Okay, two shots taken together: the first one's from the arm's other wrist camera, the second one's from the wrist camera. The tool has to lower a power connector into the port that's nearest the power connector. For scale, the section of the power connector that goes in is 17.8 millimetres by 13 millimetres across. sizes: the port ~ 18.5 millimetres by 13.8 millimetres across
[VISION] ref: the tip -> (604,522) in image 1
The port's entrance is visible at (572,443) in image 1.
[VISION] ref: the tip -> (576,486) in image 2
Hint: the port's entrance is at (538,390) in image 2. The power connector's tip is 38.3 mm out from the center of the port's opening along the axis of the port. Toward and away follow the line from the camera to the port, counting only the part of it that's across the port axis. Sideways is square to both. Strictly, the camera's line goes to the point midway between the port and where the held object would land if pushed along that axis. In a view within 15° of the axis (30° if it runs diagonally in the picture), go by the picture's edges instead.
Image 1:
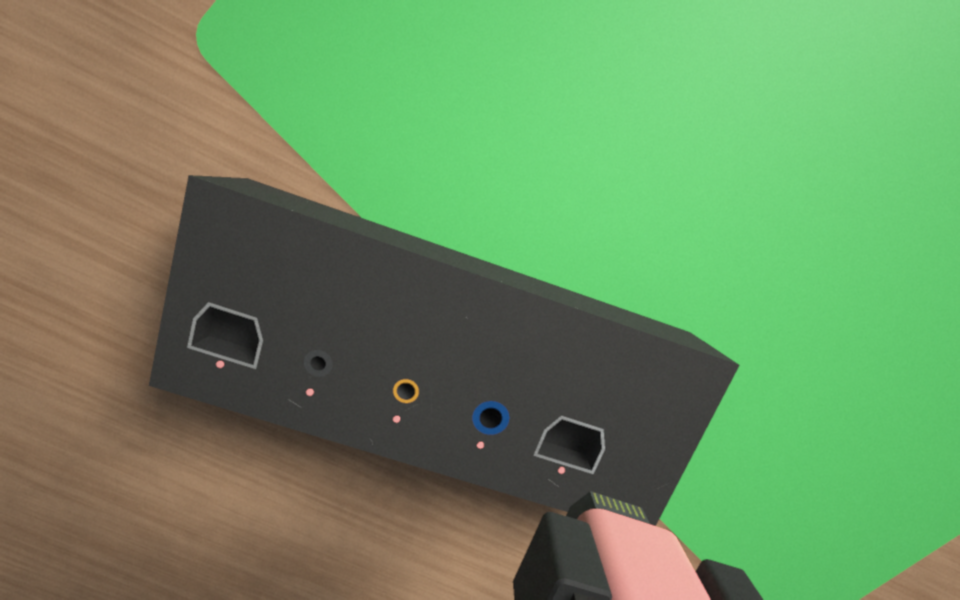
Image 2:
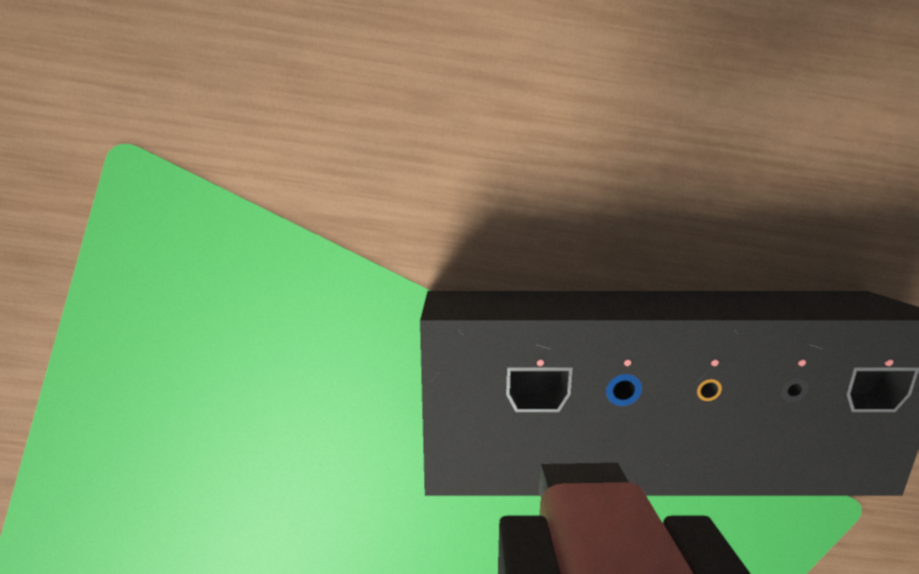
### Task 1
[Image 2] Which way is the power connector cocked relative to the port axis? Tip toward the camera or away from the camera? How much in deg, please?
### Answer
1 deg toward

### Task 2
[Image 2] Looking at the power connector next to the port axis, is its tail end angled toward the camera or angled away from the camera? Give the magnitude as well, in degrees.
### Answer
1 deg away
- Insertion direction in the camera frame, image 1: [-0.01, -0.24, 0.97]
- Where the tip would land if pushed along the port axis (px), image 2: (545,399)
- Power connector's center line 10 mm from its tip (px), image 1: (616,557)

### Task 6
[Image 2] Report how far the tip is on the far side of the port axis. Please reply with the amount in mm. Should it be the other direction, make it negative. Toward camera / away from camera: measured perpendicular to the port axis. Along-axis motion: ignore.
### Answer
3.9

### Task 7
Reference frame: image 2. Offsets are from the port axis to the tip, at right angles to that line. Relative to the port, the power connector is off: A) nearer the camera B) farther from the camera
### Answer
B

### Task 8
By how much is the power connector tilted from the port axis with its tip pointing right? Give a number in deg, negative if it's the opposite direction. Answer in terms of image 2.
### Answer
-1

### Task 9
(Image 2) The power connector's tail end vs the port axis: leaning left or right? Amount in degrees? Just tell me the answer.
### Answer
1 deg right
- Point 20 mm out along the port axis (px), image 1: (588,485)
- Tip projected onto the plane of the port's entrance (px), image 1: (570,432)
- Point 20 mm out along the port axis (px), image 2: (551,427)
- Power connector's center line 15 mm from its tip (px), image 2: (598,540)
